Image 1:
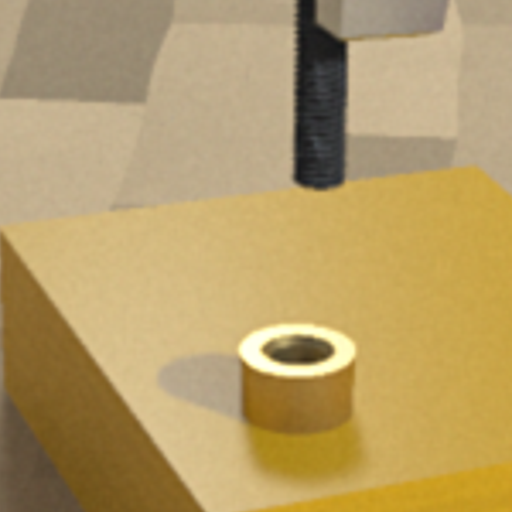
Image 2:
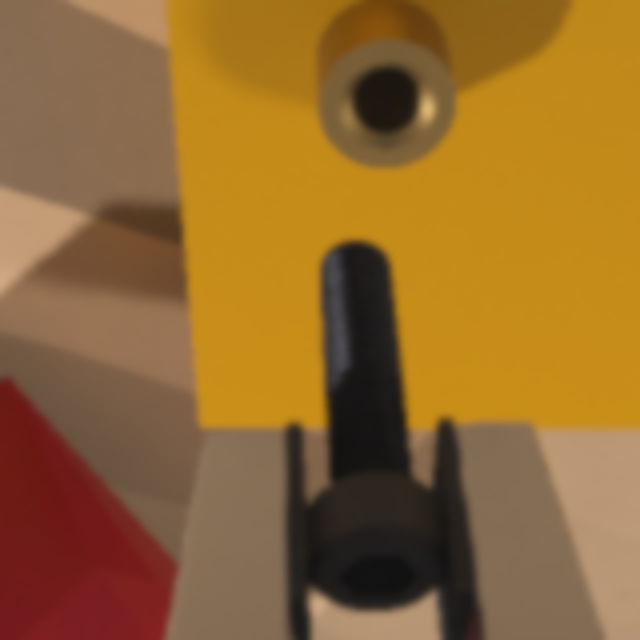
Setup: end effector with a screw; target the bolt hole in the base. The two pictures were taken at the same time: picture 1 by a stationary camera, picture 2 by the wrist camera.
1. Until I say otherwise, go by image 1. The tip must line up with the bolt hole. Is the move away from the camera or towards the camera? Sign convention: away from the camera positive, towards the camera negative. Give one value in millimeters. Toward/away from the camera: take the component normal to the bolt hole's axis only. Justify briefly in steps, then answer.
Image 1: tip at (318,181), bolt hole at (298,350)
Image 2: tip at (355,267), bolt hole at (387,107)
Let g be the gap along the axis, d the offset away from image 1's camera, and s the offset to the right in image 1
s ≈ 2.0 mm
In image 1 it looks 18.5 mm out along the axis: 0.9 g + 0.44 d = 18.5
In image 2 it looks -4.1 mm across the axis (right is positive): 0.84 d - 0.54 s = -4.1
Solving: g = 22.3 mm, d = -3.6 mm
Answer: +3.6

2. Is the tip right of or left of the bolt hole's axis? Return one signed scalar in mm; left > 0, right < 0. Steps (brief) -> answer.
Tip at (318,181), bolt hole at (298,350)
Gap along the axis ≈ 22.4 mm
Pushed straight in, it lands at (315,364)
Its miss has a component of 17.4 px right
Scale that way ≈ 8.9 px/mm
Offset = 17.4 / 8.9 = 2.0 mm
Answer: -2.0
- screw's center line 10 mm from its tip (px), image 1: (320,95)
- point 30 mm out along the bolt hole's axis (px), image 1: (302,104)
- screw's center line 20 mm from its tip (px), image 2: (369,452)
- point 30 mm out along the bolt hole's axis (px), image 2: (413,327)
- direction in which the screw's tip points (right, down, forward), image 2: [-0.06, -0.81, 0.59]
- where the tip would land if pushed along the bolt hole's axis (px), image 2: (343,110)

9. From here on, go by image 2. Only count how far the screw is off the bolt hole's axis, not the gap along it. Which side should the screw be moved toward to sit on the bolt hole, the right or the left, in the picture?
right

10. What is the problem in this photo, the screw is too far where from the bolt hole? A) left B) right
A
